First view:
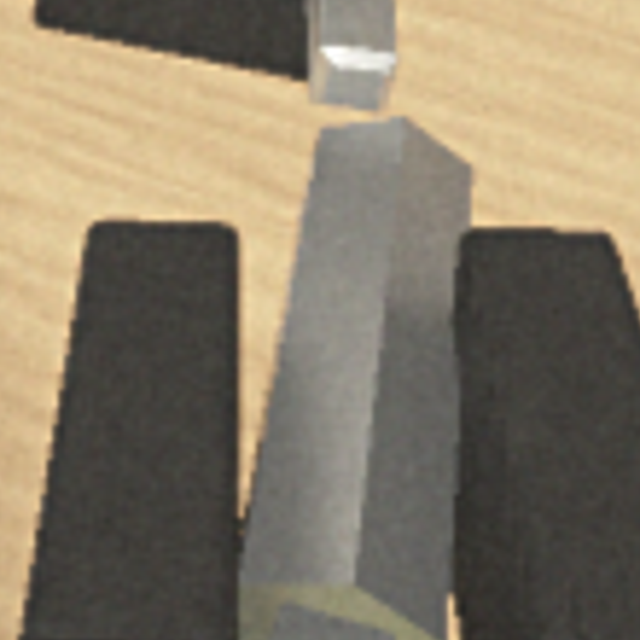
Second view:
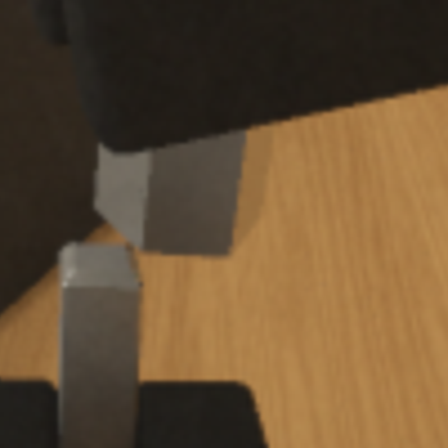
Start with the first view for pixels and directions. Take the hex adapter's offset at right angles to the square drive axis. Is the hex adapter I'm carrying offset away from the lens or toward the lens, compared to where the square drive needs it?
It's offset away from the lens.

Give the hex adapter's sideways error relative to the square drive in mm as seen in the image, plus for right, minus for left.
+2.2 mm

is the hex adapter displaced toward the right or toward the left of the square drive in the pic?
toward the right

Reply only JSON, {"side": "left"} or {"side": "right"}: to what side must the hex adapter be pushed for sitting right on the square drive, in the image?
{"side": "left"}

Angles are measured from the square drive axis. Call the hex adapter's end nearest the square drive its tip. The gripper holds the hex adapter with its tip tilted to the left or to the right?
The tip is tilted to the right.
